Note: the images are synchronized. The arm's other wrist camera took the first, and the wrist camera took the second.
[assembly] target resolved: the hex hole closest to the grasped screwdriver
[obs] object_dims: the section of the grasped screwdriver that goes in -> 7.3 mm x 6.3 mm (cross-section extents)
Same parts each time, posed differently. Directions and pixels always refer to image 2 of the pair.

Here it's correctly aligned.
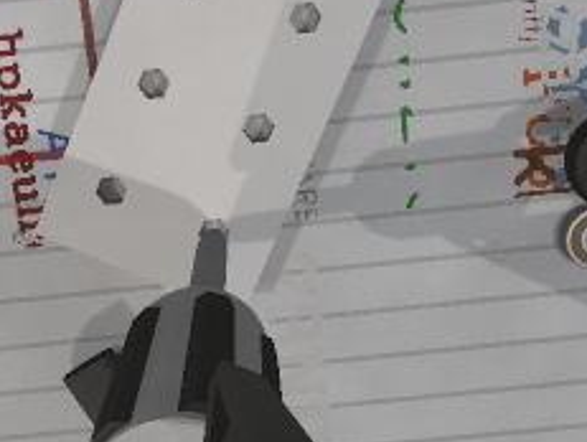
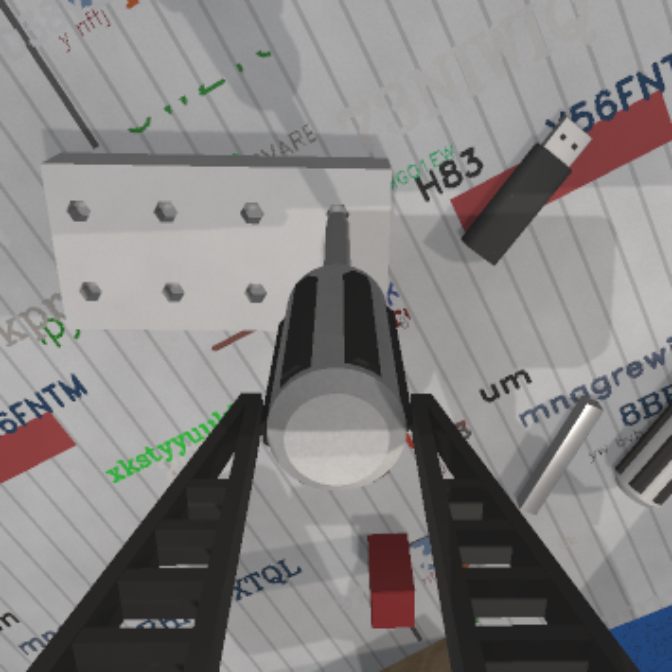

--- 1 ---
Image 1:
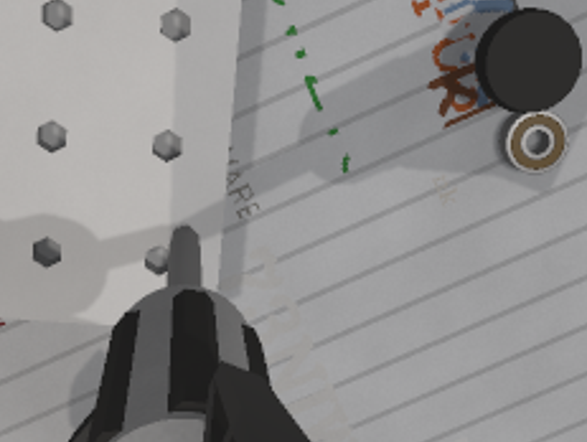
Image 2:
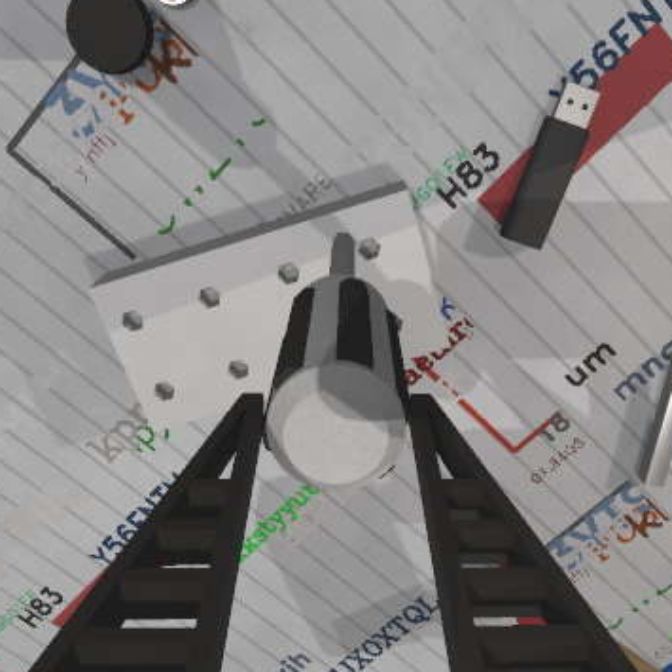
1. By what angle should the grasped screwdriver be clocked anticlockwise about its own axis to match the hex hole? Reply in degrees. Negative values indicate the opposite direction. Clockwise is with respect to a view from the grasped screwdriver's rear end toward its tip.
11
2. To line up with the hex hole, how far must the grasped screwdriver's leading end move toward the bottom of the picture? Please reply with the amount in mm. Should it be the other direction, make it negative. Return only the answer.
3.4
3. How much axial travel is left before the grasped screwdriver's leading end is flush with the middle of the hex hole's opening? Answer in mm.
Hard to tell from this far: probably 0 to 10 mm. A closer look would help.
